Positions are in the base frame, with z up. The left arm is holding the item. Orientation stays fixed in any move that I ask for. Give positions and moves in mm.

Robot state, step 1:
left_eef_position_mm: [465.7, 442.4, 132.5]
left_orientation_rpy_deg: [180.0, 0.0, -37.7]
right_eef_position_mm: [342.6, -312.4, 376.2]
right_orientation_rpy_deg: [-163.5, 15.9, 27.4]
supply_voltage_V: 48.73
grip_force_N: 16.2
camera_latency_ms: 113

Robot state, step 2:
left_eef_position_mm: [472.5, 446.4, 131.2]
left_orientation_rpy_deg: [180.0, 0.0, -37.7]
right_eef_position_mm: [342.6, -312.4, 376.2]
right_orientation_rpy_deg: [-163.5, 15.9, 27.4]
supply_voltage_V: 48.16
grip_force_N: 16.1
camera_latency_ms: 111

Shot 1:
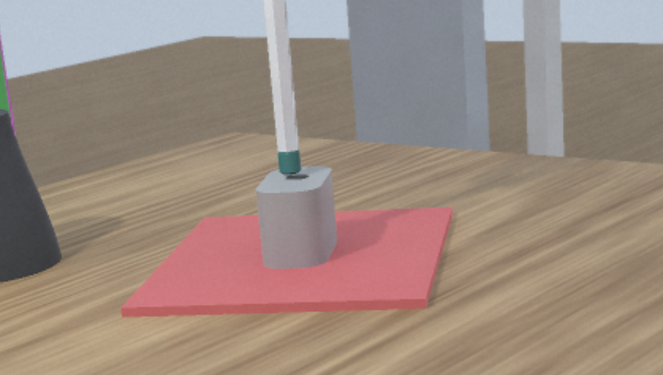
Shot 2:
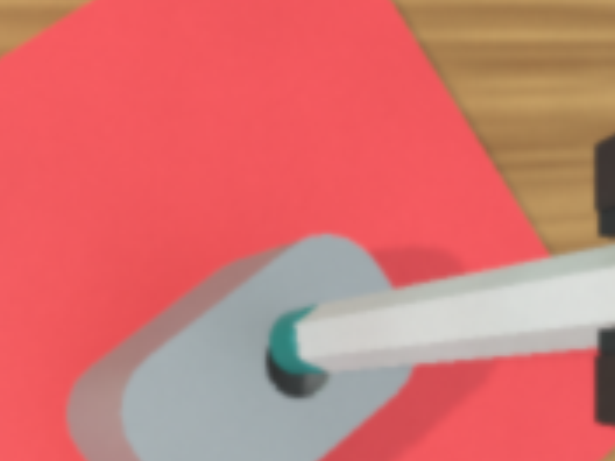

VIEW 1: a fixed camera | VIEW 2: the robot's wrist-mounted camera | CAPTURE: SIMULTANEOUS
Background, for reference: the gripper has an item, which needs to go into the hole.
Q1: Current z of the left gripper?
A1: 131.2
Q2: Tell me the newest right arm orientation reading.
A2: [-163.5, 15.9, 27.4]
